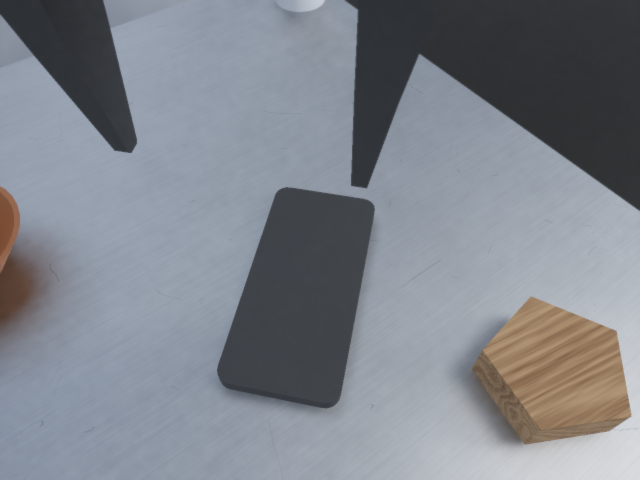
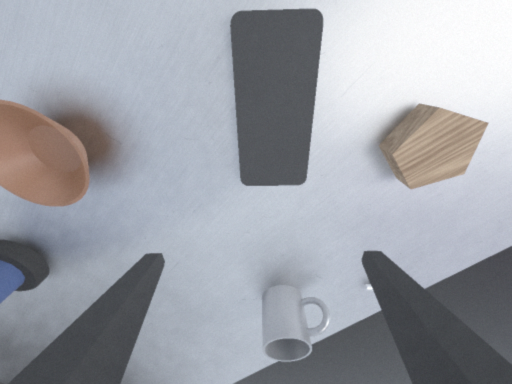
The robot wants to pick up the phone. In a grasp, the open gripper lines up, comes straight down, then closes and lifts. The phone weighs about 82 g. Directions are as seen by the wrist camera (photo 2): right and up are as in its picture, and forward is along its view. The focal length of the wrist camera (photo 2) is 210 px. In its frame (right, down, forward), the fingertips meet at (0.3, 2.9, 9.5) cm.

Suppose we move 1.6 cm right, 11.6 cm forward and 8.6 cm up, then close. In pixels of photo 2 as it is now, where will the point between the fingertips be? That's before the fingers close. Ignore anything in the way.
(274, 135)

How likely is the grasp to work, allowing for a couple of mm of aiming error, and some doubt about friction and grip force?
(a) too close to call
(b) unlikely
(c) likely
a
